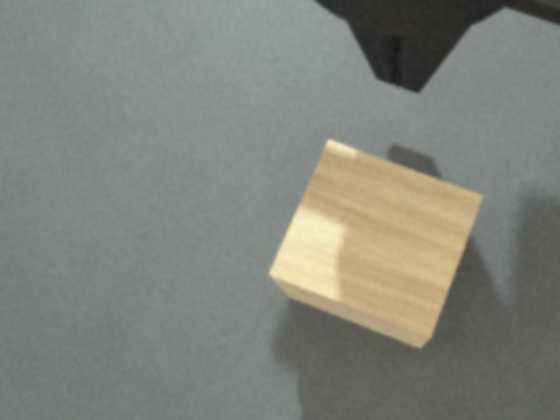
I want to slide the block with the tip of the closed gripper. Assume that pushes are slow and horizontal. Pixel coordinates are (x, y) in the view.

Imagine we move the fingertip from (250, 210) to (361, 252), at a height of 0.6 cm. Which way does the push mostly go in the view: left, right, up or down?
right

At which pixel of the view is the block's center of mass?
(377, 250)

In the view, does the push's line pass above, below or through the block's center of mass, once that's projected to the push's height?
Through it

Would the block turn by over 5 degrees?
No.
